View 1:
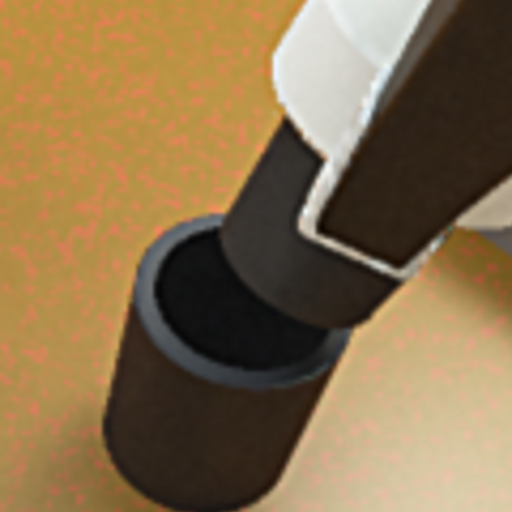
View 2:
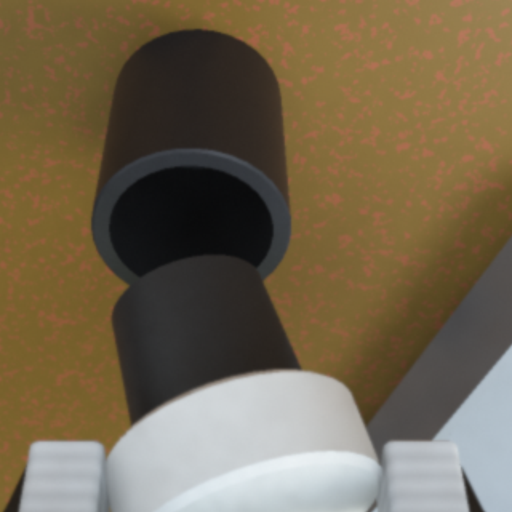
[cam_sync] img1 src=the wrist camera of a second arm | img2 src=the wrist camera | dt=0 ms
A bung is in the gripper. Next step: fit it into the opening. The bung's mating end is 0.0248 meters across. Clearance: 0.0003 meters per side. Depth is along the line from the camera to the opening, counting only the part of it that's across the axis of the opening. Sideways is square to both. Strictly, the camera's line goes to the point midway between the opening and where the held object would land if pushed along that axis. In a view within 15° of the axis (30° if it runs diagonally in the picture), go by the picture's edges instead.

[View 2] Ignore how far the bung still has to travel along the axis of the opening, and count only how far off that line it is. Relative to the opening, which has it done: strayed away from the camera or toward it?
away

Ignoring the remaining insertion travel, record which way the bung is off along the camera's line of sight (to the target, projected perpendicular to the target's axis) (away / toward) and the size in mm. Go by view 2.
Away, 5.3 mm

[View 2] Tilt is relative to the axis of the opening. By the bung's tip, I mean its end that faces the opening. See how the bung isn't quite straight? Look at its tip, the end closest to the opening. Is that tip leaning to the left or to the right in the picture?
Left

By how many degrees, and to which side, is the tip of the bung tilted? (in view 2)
17° to the left

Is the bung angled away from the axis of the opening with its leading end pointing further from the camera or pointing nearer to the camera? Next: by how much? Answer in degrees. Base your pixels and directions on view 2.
12 degrees nearer

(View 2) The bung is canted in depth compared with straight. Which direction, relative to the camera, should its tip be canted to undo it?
Away from the camera
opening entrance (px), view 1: [244, 295]
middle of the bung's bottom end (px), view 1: [299, 264]
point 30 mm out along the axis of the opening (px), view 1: [299, 141]
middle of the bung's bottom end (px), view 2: [188, 303]
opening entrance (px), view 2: [191, 232]
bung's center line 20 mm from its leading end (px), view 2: [225, 423]
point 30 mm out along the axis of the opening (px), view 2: [184, 381]
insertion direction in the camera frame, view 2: [-0.01, -0.60, 0.80]
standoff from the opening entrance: 10.2 mm
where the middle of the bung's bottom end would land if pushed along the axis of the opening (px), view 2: [190, 258]
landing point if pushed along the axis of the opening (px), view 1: [280, 310]
